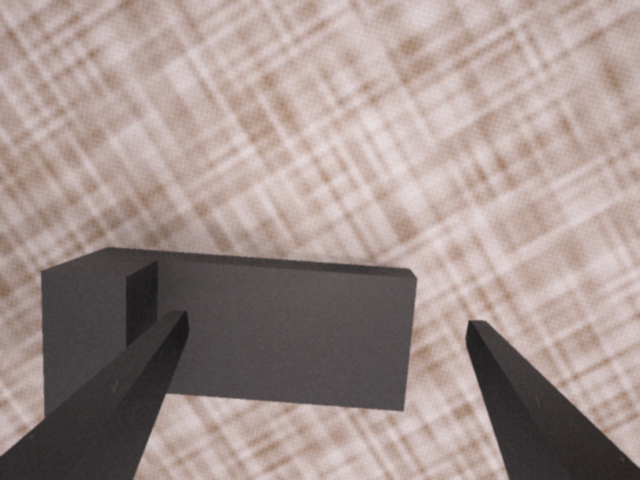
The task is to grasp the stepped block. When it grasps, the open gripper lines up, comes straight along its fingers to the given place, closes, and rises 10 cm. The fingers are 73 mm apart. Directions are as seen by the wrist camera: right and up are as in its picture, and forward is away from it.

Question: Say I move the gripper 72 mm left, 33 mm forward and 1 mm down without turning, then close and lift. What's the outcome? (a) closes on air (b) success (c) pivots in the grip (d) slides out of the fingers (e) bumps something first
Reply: b

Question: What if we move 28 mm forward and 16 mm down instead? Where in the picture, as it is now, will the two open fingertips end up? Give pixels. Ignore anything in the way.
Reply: (212, 355) and (439, 363)

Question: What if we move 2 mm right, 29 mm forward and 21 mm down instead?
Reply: (220, 368) and (444, 376)
